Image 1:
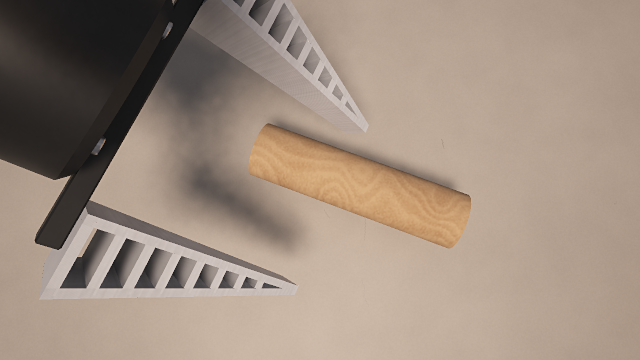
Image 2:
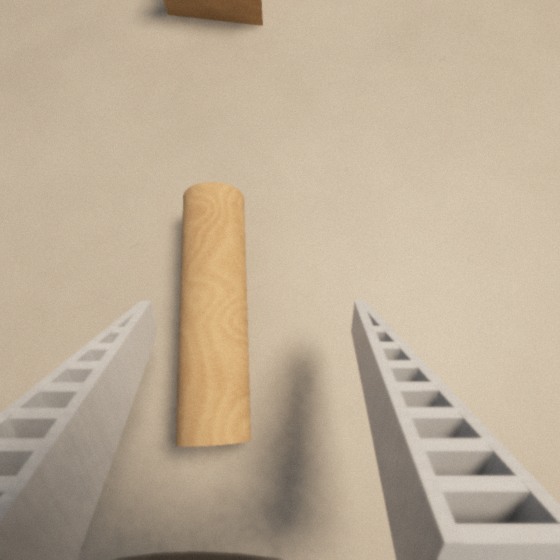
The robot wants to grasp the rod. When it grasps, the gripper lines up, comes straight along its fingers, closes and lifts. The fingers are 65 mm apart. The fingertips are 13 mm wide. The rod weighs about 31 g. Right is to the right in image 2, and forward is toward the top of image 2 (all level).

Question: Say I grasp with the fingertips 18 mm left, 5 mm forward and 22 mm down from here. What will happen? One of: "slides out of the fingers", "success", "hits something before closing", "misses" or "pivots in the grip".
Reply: success
